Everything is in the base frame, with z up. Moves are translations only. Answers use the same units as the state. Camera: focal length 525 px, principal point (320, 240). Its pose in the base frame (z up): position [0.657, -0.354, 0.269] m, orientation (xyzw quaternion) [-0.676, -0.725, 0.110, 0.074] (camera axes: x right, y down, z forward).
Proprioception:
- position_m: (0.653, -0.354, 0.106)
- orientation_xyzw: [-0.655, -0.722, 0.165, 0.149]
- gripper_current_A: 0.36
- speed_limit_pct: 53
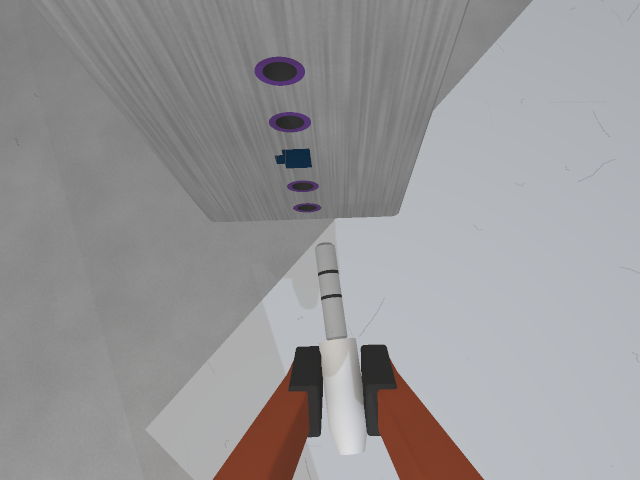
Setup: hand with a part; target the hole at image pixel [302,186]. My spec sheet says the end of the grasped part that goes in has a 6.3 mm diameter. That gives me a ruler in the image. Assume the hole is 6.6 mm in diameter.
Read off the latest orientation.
[-0.655, -0.722, 0.165, 0.149]
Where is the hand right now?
(0.653, -0.354, 0.106)
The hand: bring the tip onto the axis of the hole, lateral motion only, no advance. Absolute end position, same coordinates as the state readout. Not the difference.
(0.654, -0.360, 0.117)
